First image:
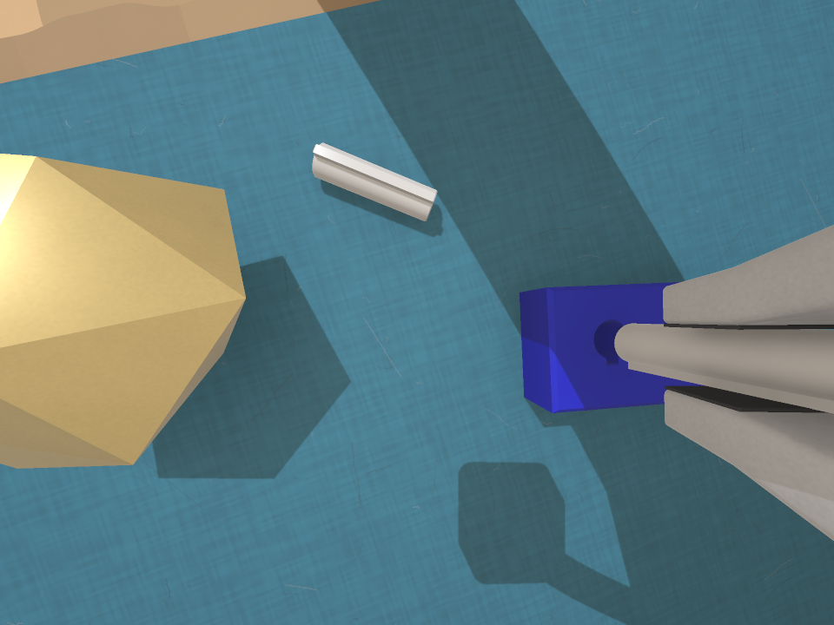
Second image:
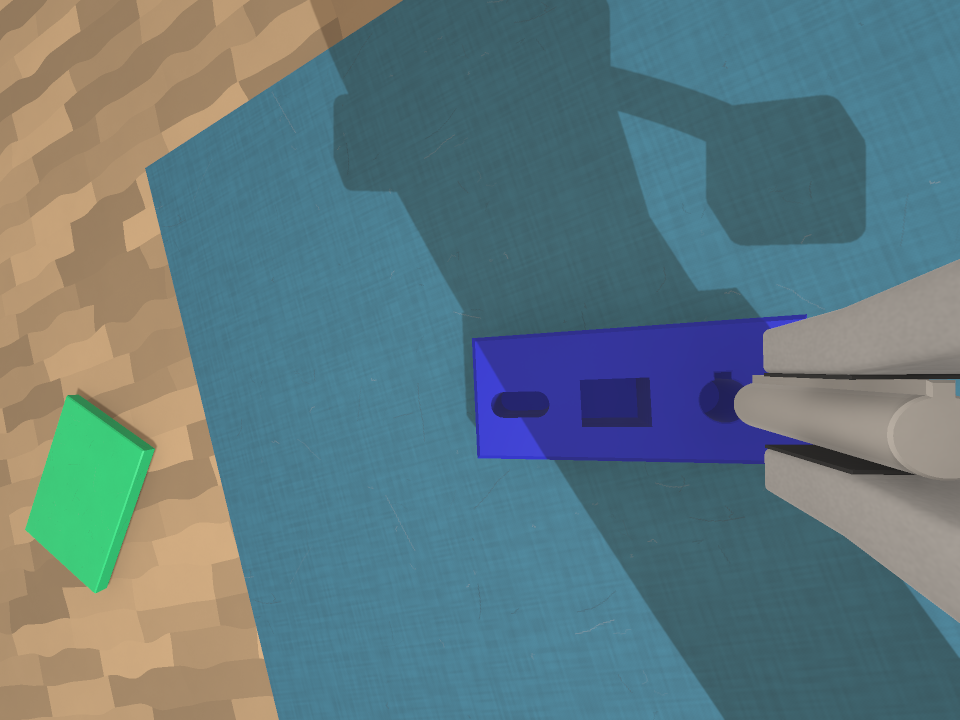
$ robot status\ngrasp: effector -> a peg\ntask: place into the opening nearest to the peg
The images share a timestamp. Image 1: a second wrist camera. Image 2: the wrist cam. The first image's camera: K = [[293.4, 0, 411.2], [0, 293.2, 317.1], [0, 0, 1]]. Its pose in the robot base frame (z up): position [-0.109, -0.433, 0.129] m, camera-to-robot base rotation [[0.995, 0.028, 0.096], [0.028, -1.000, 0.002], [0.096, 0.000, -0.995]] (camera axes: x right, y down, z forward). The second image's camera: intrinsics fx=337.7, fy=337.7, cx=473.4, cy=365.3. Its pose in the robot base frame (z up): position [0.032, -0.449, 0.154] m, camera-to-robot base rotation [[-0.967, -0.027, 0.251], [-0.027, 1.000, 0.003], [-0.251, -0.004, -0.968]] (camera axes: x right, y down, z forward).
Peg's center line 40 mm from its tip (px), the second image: (885, 427)
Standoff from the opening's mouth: 12.6 mm
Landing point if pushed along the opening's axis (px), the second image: (737, 400)
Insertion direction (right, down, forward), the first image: [-0.10, 0.00, 1.00]
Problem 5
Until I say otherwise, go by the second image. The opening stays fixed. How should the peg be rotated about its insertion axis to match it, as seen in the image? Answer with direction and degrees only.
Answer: counterclockwise 2.1 degrees
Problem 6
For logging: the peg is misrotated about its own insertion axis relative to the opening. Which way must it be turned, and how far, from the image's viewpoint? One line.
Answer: counterclockwise 2.1 degrees
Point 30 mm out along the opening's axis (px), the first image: (694, 347)
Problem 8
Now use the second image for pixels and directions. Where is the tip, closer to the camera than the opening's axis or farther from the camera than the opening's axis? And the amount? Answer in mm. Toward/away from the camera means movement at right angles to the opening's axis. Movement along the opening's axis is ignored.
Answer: Farther, 3.5 mm
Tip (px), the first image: (631, 342)
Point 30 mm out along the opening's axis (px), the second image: (781, 412)
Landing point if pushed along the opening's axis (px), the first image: (603, 340)
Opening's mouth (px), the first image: (612, 339)
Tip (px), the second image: (759, 404)
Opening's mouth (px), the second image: (725, 400)
